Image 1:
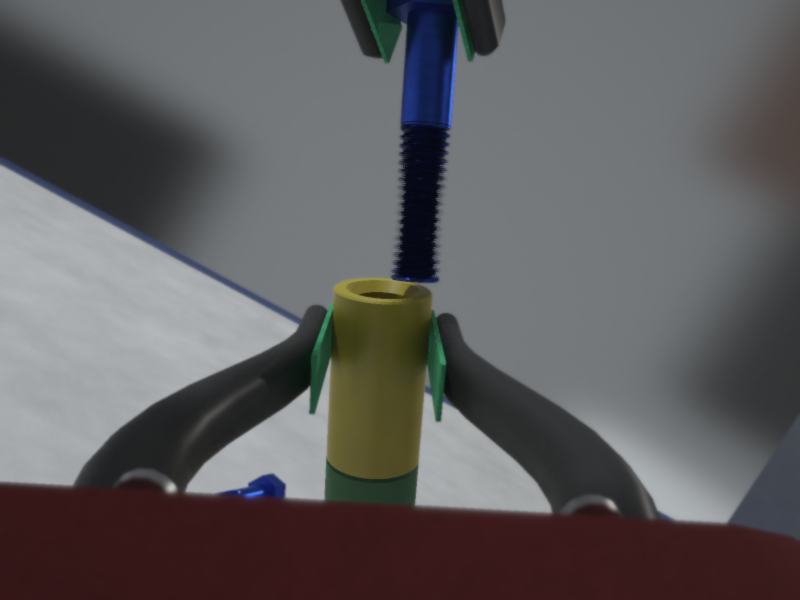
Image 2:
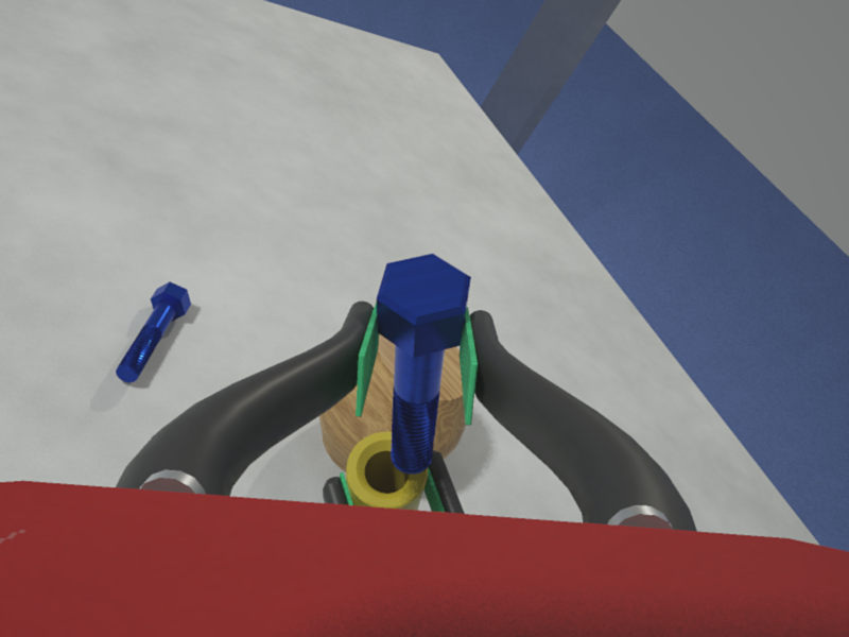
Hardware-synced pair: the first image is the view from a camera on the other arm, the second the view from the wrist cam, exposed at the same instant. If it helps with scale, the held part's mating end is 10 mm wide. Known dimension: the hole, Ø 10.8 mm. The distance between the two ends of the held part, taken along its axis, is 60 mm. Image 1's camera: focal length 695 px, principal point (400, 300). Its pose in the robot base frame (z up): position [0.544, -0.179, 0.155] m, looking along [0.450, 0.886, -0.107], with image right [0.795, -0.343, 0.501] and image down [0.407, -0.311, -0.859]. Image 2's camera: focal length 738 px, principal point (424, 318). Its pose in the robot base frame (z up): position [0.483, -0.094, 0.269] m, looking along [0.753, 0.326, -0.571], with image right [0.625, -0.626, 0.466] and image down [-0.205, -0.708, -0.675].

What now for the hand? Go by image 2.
Tilt the held part's rear end 4 deg to the right and 7 deg toward the viewer, pivoting on its leading end. Move the held part 5 mm to the left and 3 mm toward the viewer. Then slide it straight in.

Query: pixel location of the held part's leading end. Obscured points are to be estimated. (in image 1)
(414, 280)

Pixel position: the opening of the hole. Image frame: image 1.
(383, 289)

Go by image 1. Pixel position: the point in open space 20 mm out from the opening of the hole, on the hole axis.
(390, 186)

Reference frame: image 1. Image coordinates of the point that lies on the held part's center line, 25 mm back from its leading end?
(423, 150)

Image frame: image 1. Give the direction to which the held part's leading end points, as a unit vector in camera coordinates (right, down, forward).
[-0.07, 0.99, 0.12]

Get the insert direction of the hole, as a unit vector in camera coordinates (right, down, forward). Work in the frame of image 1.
[-0.07, 0.96, 0.26]

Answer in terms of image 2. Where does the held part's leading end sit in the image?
(411, 456)

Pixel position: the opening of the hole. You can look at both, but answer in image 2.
(387, 468)

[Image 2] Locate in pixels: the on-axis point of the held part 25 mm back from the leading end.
(416, 396)

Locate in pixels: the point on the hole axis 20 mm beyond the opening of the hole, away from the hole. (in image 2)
(392, 434)

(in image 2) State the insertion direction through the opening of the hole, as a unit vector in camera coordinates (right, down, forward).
[-0.10, 0.54, 0.84]

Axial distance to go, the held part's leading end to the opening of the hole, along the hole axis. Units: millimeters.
2 mm

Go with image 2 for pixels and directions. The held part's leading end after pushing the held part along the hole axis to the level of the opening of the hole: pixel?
(410, 460)

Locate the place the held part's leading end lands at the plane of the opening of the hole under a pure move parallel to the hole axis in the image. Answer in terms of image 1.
(414, 290)

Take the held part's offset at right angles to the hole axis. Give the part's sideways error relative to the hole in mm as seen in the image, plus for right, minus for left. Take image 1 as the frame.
+6 mm

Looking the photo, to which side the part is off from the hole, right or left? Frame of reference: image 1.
Right
